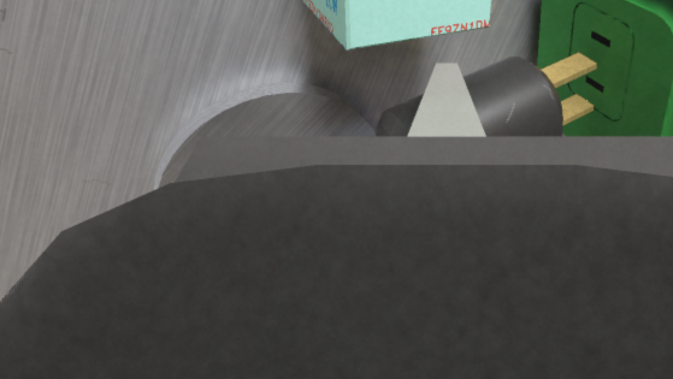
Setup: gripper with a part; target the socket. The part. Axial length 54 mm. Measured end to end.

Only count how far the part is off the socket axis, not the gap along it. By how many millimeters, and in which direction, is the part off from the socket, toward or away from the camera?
1.6 mm away from the camera
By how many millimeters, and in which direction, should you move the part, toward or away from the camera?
1.6 mm toward the camera
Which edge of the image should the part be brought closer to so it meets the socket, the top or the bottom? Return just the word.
top
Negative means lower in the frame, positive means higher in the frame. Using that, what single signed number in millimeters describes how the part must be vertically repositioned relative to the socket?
+3.8 mm
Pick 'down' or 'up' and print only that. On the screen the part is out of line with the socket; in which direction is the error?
down
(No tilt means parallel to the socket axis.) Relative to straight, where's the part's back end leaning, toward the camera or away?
It's leaning away from the camera.
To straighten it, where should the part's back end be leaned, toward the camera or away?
It should be leaned toward the camera.
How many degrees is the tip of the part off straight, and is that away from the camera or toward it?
2°, toward the camera
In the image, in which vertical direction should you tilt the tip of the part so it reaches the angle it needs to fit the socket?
Down
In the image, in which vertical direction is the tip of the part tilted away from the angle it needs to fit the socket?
Up
